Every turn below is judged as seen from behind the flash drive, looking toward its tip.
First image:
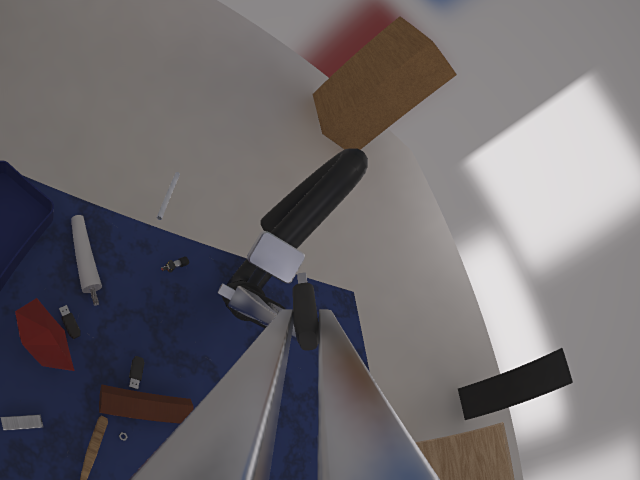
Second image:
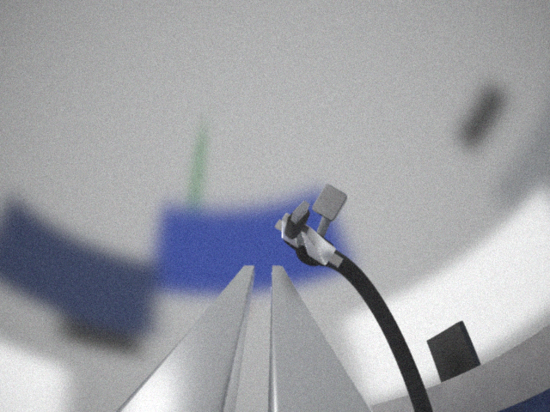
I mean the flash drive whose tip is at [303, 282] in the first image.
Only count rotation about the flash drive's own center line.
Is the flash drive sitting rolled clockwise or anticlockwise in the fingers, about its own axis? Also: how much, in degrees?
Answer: anticlockwise, 5°
